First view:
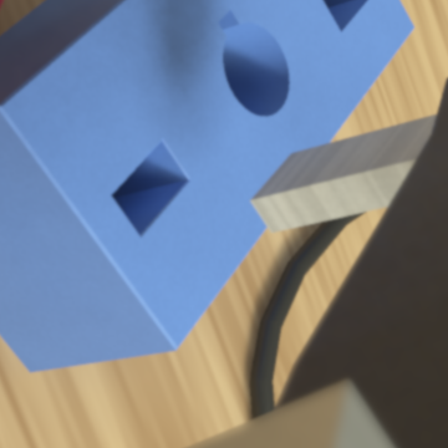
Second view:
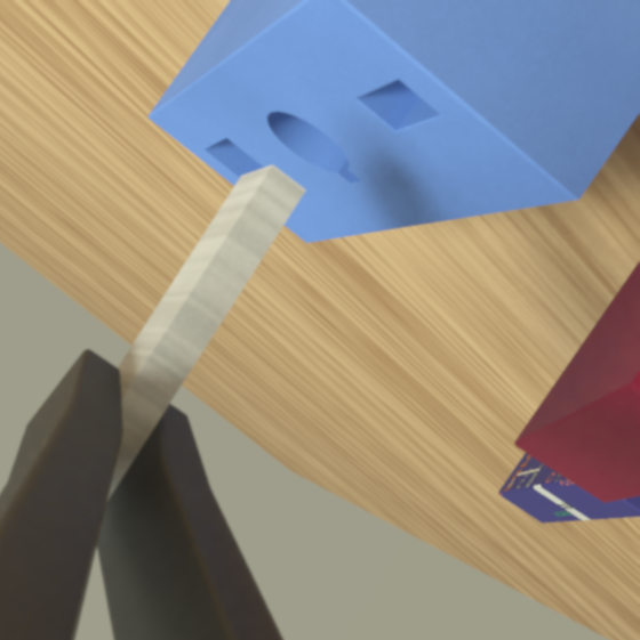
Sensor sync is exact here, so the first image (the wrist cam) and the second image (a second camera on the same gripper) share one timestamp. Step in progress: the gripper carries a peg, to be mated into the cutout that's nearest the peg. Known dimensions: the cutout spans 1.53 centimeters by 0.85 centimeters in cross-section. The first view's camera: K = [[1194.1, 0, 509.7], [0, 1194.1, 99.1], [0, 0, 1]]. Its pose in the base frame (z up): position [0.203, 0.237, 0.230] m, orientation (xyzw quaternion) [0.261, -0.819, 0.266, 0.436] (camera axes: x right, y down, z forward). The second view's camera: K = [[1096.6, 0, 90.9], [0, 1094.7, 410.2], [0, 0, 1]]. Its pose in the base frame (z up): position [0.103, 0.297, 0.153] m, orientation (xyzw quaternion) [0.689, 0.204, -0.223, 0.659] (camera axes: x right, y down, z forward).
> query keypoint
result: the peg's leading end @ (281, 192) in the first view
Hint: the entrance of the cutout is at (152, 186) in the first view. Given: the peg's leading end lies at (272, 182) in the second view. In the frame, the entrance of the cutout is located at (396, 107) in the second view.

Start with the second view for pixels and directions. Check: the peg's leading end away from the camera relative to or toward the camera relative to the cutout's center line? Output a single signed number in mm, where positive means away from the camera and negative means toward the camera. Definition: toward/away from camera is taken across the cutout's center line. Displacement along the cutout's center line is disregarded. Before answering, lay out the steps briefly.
The second view: tip at (272, 182), cutout at (396, 107)
The first view: tip at (281, 192), cutout at (152, 186)
Let g be the gap along the axis, d the offset away from the second view's camera, and s the offset to the right in the second view
s ≈ -9.2 mm
In the second view it looks 19.3 mm out along the axis: 0.92 g + 0.39 d + 0.01 s = 19.3
In the first view it looks 5.9 mm across the axis (down is positive): -0.66 d - 0.75 s = 5.9
Solving: g = 20.4 mm, d = 1.5 mm
Final answer: 1.5

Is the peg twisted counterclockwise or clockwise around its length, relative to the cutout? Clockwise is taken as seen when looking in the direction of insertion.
clockwise

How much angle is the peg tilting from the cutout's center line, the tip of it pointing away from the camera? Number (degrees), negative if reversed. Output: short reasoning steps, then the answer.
Tip at (272, 182)
30 mm back along its center line: (170, 341)
If it were straight, that would be at (163, 337)
The difference has a component of 0.5 px toward the camera
At about 0.8 px/mm, that's 0.5 / 0.8 = 0.6 mm
Its tail end leans asin(0.6 / 30) = 1° that way, so its tip points away from the camera
Final answer: 1

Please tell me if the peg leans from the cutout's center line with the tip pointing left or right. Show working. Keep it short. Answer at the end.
Tip at (272, 182)
30 mm back along its center line: (170, 341)
If it were straight, that would be at (163, 337)
The difference has a component of 8.2 px right
At about 6.39 px/mm, that's 8.2 / 6.39 = 1.3 mm
Its tail end leans asin(1.3 / 30) = 2° that way, so its tip points left
Final answer: left
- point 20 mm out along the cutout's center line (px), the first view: (241, 164)
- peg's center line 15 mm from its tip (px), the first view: (351, 174)
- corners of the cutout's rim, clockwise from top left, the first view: (162, 140), (189, 179), (140, 235), (112, 194)
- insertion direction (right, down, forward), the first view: [-0.85, 0.21, 0.48]
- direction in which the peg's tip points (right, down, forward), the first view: [-0.83, 0.22, 0.52]
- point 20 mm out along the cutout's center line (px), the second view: (324, 211)
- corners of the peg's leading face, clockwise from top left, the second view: (241, 175), (272, 164), (306, 190), (272, 199)
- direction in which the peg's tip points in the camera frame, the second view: [0.54, -0.84, 0.05]
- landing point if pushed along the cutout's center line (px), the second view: (346, 78)
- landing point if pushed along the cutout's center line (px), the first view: (190, 212)

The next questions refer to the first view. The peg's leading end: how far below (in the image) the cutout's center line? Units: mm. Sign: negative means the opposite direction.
5.7

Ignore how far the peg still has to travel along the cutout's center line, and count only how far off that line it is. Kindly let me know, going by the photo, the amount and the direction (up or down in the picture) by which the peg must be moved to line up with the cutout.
Up, 5.7 mm
